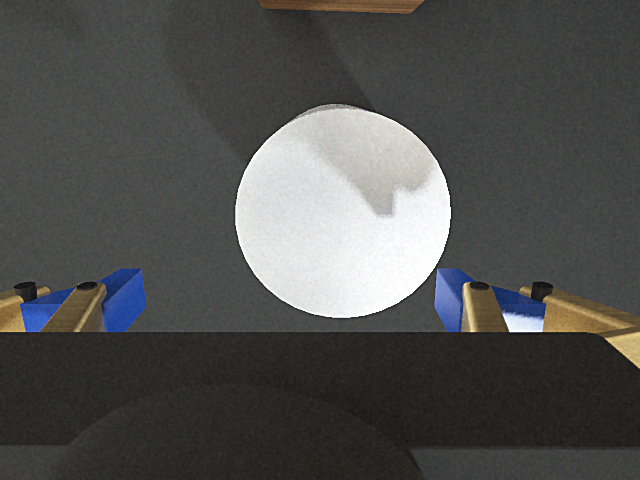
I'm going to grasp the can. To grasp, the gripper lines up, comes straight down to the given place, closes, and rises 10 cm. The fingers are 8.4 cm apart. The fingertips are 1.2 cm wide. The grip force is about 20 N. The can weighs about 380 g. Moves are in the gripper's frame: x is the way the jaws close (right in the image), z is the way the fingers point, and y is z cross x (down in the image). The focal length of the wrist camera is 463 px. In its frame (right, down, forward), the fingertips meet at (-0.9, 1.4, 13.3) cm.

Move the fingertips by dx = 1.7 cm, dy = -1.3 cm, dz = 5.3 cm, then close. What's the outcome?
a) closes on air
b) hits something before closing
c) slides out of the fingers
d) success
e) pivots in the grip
d

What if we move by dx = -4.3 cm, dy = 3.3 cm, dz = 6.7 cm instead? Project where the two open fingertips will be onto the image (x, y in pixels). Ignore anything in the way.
(113, 297) and (299, 297)

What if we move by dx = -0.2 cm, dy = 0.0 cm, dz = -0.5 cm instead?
(132, 294) and (433, 294)

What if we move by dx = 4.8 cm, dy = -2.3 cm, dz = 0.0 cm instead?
(310, 208) and (620, 208)
